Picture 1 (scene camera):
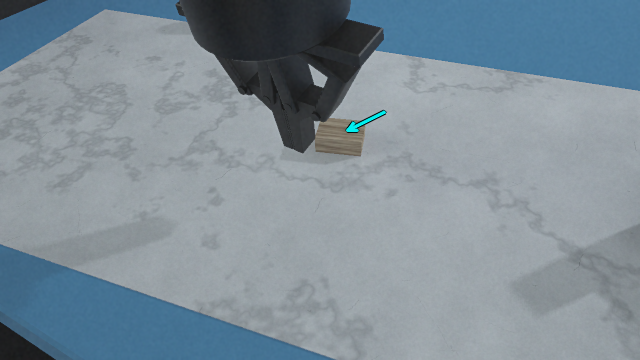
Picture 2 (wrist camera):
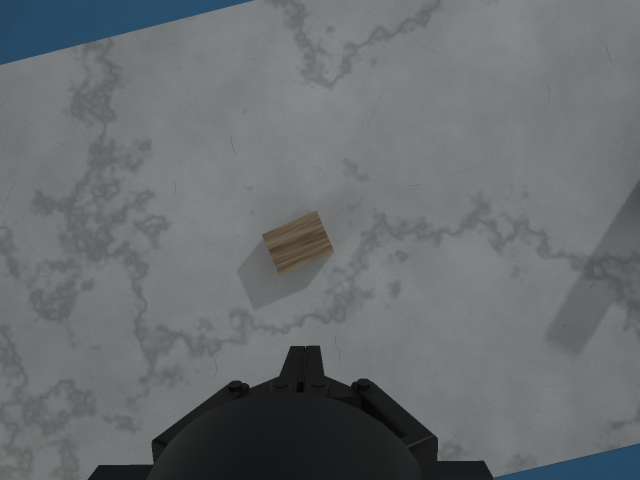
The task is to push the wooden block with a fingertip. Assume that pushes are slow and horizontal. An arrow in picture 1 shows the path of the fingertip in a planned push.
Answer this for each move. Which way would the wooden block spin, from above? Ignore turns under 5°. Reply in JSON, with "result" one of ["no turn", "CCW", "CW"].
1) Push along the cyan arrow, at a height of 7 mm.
{"result": "CW"}
